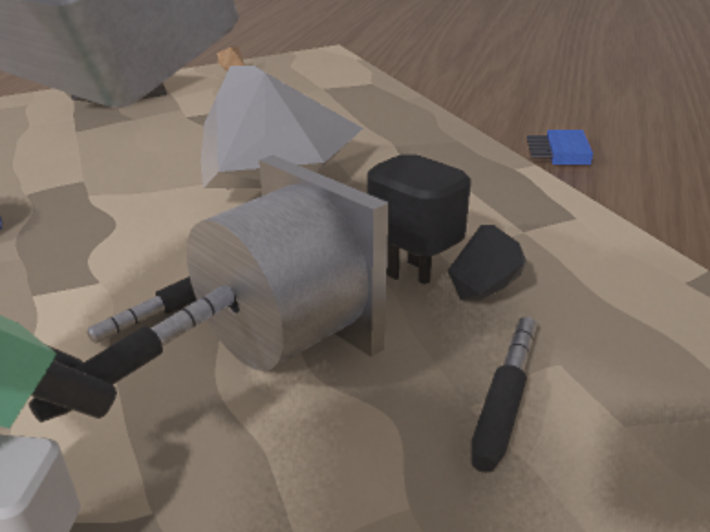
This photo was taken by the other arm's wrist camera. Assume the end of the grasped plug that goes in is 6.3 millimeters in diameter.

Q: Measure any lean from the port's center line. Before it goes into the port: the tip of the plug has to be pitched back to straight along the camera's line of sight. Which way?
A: Toward the lens

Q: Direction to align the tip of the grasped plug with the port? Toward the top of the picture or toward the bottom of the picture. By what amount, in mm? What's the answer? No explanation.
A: 3.3 mm down

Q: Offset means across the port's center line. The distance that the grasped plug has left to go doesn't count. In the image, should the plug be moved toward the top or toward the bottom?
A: Bottom

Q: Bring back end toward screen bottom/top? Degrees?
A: Toward screen top, 5°

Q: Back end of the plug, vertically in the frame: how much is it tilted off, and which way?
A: 5°, down

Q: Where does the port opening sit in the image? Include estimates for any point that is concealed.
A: (232, 302)

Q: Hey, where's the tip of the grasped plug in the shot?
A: (229, 292)

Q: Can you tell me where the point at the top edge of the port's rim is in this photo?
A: (227, 292)

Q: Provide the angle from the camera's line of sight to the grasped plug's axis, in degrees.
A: 61

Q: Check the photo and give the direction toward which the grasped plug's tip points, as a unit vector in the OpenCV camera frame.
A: [0.71, -0.48, 0.51]

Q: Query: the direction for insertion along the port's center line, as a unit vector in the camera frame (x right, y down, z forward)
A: [0.78, -0.41, 0.47]

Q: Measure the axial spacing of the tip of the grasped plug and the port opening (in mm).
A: 0.4

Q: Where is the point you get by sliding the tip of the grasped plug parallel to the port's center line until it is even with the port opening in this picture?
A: (230, 292)
